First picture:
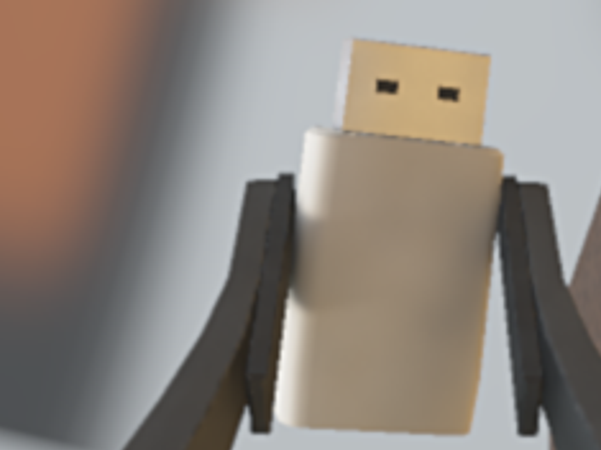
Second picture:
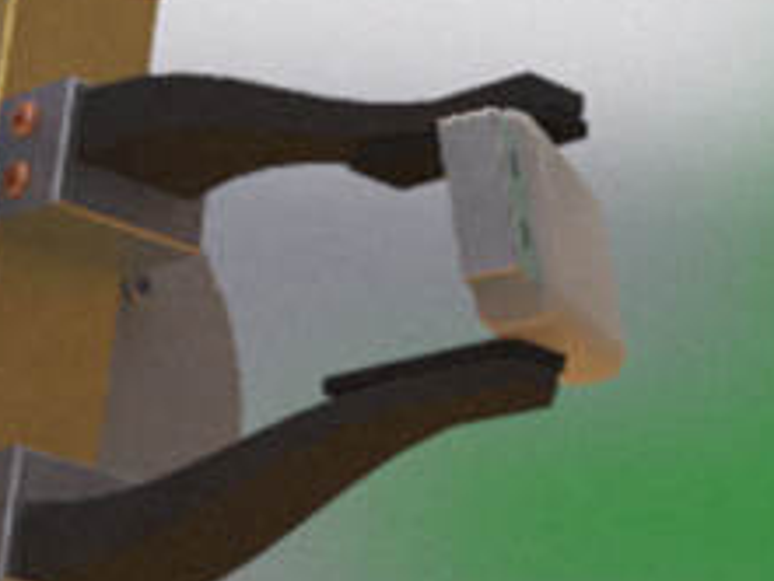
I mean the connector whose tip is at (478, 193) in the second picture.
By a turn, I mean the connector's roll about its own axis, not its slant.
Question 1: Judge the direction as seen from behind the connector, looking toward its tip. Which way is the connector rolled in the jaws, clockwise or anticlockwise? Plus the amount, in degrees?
clockwise, 13 deg
